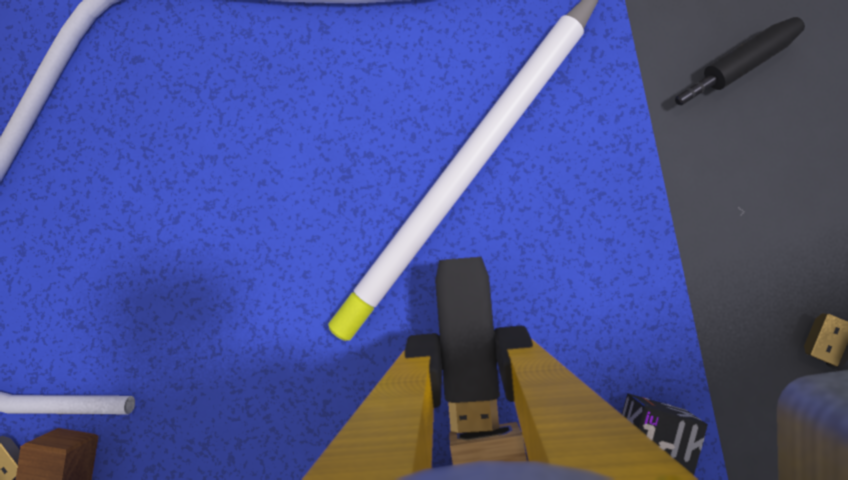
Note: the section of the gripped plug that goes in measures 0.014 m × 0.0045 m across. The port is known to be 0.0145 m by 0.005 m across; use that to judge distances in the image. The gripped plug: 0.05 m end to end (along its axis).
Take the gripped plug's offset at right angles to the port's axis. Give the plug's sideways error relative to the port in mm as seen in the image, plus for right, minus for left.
-2.6 mm

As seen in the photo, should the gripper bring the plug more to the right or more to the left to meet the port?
It should bring it more to the right.

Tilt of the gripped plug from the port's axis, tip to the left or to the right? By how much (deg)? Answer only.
4° left

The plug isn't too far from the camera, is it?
Yes, it is.

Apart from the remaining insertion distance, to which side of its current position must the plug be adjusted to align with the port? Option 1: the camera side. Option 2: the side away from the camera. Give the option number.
1

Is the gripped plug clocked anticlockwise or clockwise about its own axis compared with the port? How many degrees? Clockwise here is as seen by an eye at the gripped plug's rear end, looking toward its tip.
2° clockwise

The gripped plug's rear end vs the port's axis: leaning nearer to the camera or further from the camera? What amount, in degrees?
4° further

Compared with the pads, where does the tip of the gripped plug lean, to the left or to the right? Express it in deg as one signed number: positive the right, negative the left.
-1
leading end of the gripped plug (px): [475, 430]
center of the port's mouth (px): [484, 433]
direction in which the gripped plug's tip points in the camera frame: [0.08, 0.99, -0.09]
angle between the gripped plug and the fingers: 103°
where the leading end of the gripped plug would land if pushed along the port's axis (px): [475, 432]
